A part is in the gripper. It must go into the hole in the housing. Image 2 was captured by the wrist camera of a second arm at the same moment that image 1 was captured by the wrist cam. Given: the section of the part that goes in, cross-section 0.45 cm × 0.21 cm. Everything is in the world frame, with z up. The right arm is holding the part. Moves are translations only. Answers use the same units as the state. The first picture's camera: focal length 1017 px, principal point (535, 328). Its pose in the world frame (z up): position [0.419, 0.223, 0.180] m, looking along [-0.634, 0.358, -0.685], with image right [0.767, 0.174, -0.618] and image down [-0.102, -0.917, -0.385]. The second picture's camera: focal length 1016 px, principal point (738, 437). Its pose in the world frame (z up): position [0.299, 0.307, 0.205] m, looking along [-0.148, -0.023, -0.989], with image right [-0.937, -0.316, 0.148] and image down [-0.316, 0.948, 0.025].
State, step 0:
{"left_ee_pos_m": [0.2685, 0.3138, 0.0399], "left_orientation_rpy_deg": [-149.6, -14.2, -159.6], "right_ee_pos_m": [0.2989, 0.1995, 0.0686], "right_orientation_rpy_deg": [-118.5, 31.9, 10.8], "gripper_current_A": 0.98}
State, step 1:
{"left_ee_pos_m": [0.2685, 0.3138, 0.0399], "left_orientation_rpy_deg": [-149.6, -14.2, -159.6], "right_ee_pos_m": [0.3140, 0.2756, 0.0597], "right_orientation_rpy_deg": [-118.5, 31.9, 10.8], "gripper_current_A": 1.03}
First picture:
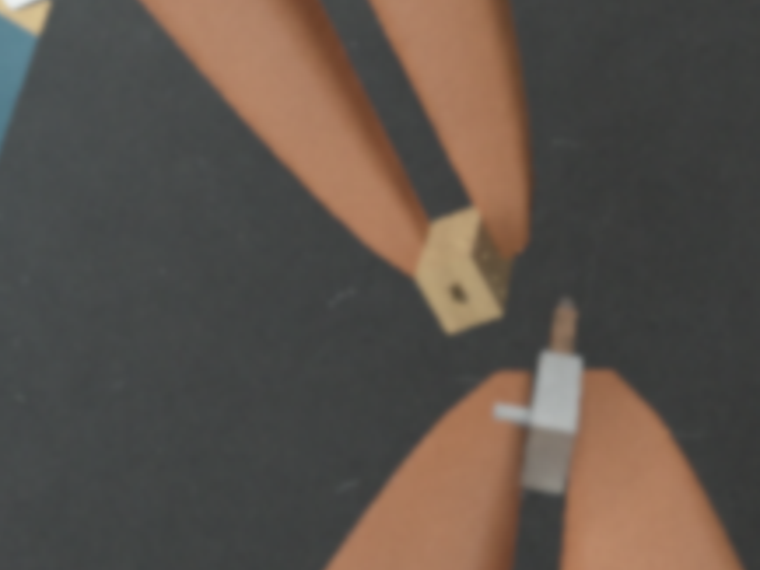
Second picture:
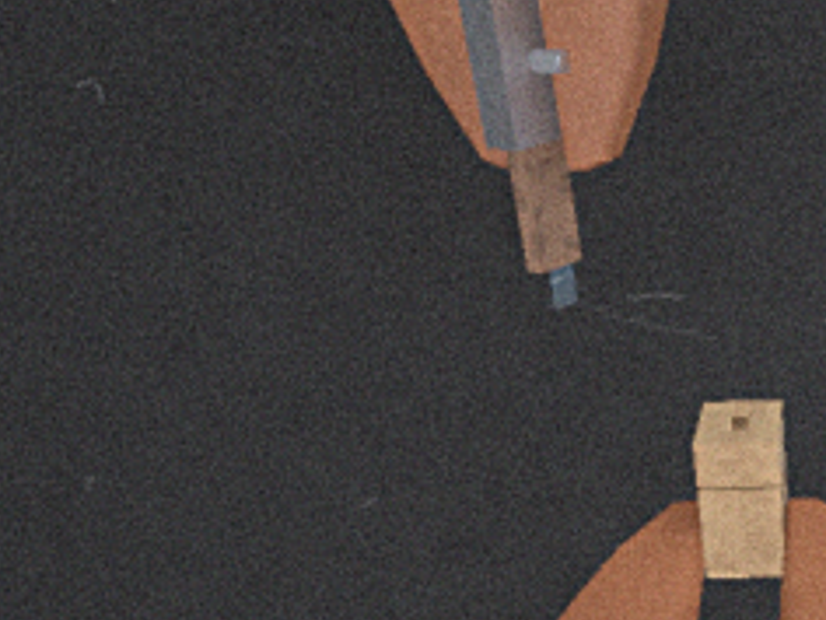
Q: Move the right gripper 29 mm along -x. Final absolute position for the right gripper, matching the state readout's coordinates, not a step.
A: [0.2850, 0.2756, 0.0597]
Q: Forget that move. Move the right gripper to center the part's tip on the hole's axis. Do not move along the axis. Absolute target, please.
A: [0.2914, 0.2671, 0.0656]
